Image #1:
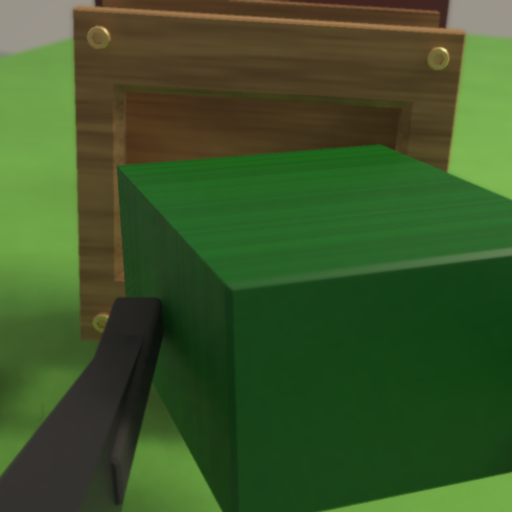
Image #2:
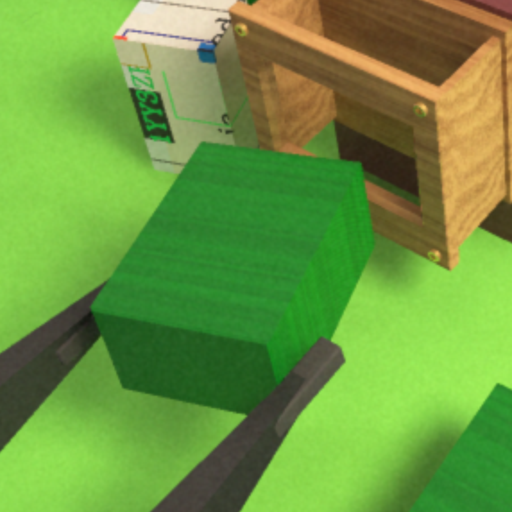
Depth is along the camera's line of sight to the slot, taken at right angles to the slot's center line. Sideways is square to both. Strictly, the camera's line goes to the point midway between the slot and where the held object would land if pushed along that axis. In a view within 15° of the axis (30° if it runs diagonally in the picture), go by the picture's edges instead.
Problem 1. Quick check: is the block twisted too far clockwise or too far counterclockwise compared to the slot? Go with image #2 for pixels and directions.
counterclockwise
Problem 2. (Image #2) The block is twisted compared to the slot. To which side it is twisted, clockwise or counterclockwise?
Counterclockwise
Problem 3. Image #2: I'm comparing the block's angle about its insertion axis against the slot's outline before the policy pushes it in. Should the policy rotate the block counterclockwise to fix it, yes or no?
No.
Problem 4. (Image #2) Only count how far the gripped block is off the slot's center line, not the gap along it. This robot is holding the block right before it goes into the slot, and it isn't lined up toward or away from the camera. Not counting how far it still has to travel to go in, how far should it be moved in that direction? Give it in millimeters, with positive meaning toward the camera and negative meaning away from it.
+1.5 mm
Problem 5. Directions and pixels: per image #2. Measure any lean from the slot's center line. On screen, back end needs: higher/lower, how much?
Higher, 12.9°
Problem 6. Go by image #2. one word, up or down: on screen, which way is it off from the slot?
down
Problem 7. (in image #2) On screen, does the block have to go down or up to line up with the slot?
Up
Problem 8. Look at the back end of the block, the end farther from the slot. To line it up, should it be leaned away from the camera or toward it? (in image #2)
Away
